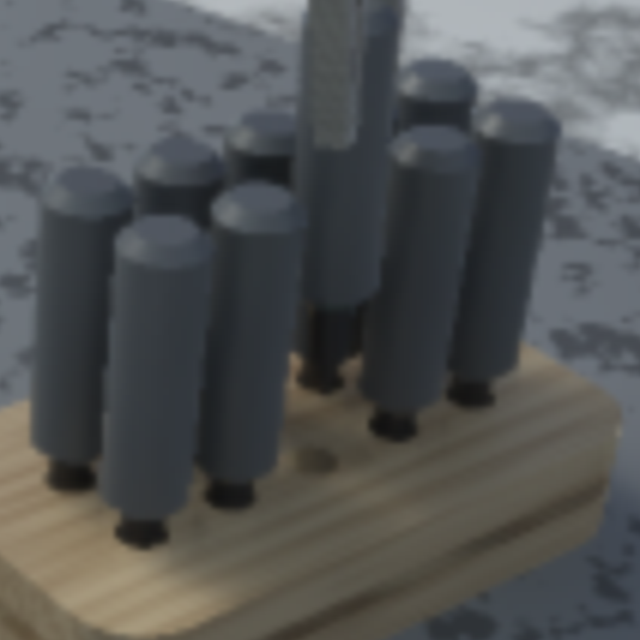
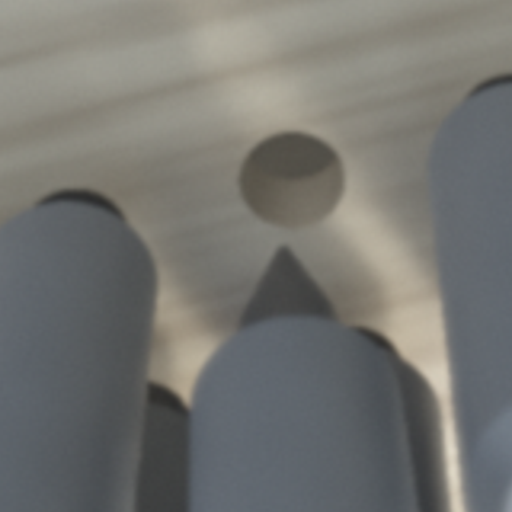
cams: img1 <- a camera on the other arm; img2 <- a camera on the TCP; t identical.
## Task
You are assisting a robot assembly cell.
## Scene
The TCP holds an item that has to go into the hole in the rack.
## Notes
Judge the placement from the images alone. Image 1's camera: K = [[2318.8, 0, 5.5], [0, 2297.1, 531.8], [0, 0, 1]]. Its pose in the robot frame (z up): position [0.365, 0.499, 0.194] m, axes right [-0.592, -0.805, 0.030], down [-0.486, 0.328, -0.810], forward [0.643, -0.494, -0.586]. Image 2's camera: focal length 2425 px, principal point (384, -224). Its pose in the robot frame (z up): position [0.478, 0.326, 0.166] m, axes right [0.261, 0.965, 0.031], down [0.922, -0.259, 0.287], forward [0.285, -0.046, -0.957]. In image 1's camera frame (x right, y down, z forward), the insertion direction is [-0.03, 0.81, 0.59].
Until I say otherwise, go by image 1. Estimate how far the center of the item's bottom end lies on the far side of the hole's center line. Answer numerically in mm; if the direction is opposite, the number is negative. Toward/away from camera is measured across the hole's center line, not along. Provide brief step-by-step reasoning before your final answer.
Image 1: tip at (326, 395), hole at (313, 461)
Image 2: tip at (283, 251), hole at (292, 180)
Let g be the gap along the axis, d the offset away from image 1's camera, and s the offset to the right in image 1
s ≈ 0.7 mm
In image 1 it looks 9.0 mm out along the axis: 0.83 g + 0.55 d = 9.0
In image 2 it looks -0.5 mm across the axis (right is positive): -0.5 d - 0.86 s = -0.5
Solving: g = 11.0 mm, d = -0.2 mm
Answer: -0.2

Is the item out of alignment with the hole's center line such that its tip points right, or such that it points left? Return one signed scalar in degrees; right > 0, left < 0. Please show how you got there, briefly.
Tip at (326, 395)
30 mm back along its center line: (339, 194)
If it were straight, that would be at (353, 195)
The difference has a component of 13.9 px left
At about 8.0 px/mm, that's 13.9 / 8.0 = 1.7 mm
Its rear end leans asin(1.7 / 30) = 3° that way, so its tip points right
Answer: 3
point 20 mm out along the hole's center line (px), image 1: (329, 336)
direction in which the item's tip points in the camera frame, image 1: [0.03, 0.82, 0.57]
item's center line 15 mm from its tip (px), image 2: (293, 385)
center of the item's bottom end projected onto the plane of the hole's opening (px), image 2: (284, 173)
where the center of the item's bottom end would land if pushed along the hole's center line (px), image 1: (317, 462)

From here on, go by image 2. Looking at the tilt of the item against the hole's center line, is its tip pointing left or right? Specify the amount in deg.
3 degrees left

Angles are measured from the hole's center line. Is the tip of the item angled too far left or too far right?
Too far left
